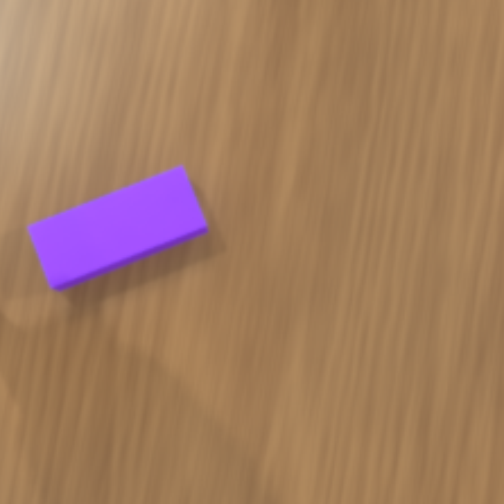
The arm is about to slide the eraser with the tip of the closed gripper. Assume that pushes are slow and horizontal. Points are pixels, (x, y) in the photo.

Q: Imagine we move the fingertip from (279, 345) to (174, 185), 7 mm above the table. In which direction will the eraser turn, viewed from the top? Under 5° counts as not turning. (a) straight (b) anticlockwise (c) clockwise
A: b
